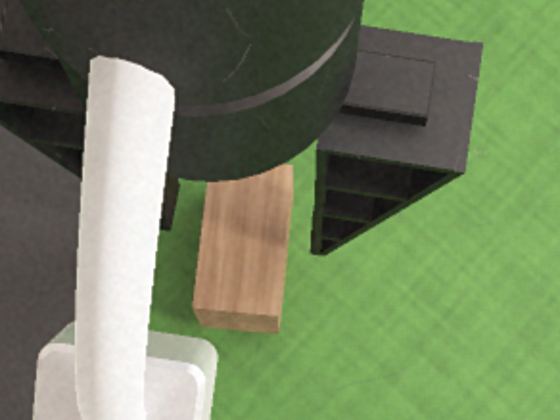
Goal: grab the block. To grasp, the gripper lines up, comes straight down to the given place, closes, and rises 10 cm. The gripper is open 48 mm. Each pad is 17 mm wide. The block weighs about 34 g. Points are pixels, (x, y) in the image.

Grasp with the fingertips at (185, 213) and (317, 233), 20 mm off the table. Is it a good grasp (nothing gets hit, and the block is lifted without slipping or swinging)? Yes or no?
Yes
